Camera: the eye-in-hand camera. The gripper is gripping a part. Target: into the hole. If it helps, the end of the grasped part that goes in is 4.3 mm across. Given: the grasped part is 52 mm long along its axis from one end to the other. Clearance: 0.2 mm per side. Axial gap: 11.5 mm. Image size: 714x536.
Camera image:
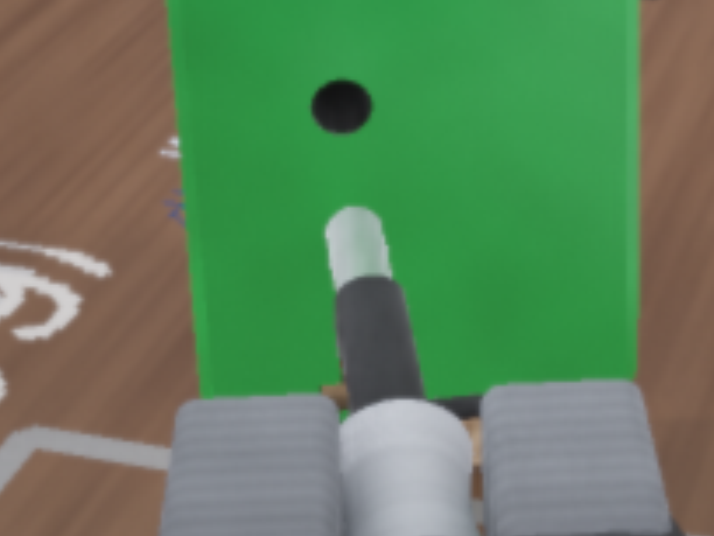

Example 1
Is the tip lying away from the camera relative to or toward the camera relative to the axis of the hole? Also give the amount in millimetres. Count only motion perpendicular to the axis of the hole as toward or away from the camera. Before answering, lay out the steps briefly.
Tip at (353, 226), hole at (341, 107)
Gap along the axis ≈ 11.5 mm
Pushed straight in, it lands at (346, 157)
Its miss has a component of 50.6 px away from the camera
Scale that way ≈ 11.12 px/mm
Offset = 50.6 / 11.12 = 4.6 mm
=> away, 4.6 mm
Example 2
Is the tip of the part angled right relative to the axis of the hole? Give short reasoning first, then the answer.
Tip at (353, 226)
30 mm back along its center line: (400, 476)
If it were straight, that would be at (374, 451)
The difference has a component of 23.1 px right
At about 15.5 px/mm, that's 23.1 / 15.5 = 1.5 mm
Its tail end leans asin(1.5 / 30) = 3° that way, so its tip points left
=> no
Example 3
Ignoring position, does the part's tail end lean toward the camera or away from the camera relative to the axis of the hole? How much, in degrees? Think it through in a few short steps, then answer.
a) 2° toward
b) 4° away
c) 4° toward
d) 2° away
Tip at (353, 226)
30 mm back along its center line: (400, 476)
If it were straight, that would be at (374, 451)
The difference has a component of 28.7 px away from the camera
At about 12.99 px/mm, that's 28.7 / 12.99 = 2.2 mm
Its tail end leans asin(2.2 / 30) = 4° that way, so its tip points toward the camera
=> b
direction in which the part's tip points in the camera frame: [-0.14, -0.45, 0.88]
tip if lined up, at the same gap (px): (347, 173)
